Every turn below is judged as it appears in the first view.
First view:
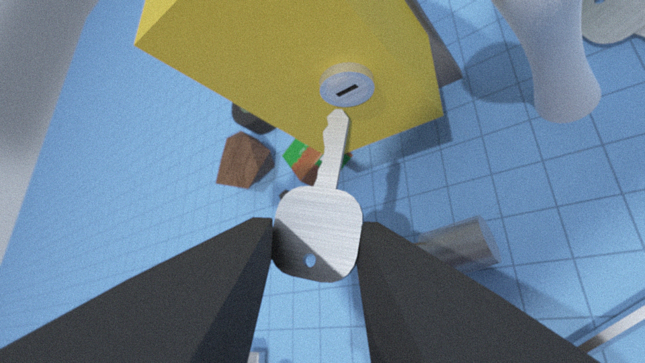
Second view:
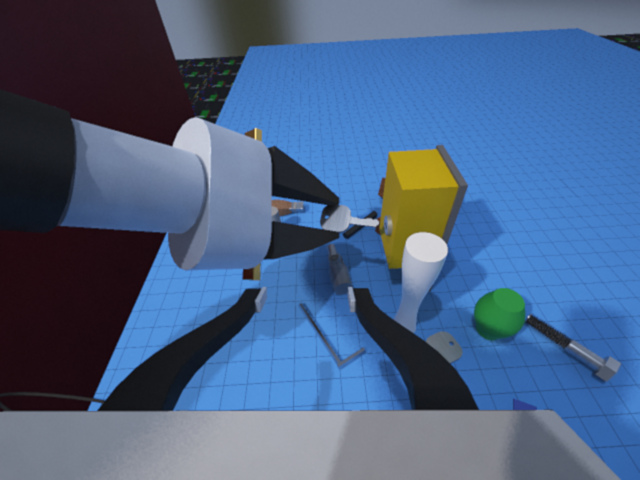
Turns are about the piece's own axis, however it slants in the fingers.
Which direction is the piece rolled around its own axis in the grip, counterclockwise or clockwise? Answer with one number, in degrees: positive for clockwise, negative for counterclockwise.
-18.2

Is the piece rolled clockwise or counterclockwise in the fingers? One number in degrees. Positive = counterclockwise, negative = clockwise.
18.2
